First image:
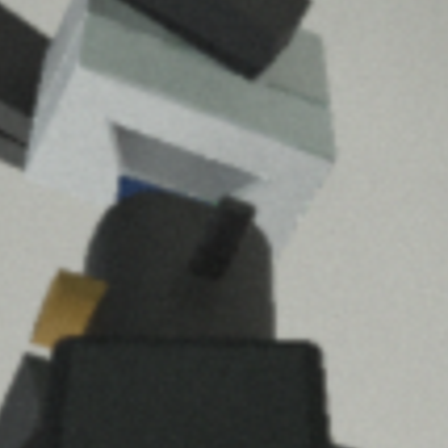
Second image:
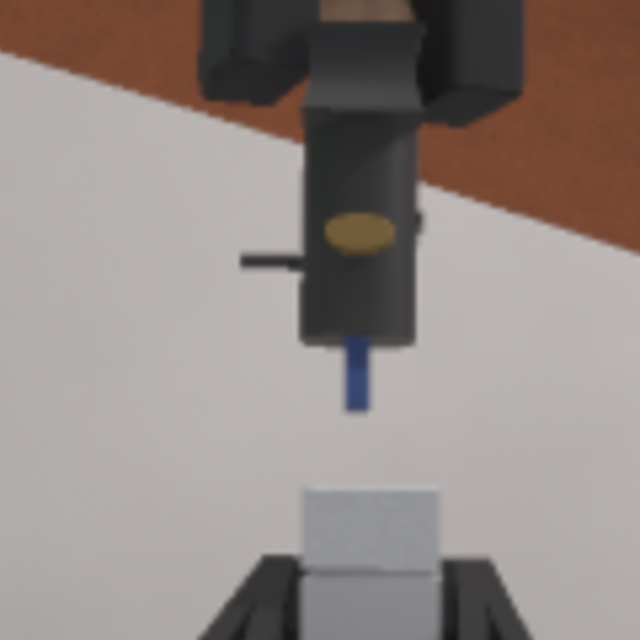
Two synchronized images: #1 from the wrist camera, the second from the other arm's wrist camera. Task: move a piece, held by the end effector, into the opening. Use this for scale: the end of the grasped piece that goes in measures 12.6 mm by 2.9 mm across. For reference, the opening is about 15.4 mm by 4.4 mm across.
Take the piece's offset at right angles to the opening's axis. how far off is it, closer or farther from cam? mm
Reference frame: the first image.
closer, 2.2 mm
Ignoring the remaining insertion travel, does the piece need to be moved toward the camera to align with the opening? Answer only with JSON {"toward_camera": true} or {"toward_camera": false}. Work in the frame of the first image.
{"toward_camera": false}
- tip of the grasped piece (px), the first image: (180, 206)
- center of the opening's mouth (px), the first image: (179, 170)
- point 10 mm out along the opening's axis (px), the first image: (177, 237)
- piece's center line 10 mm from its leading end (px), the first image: (177, 280)
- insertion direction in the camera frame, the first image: [0.00, -0.48, 0.88]
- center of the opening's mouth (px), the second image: (375, 487)
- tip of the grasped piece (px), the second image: (356, 409)
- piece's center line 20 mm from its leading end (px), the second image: (359, 228)
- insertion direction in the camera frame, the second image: [-0.01, 1.00, -0.09]
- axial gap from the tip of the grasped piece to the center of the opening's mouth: 8.5 mm
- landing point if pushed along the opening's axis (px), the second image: (355, 487)
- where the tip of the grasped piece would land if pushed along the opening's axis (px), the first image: (181, 151)
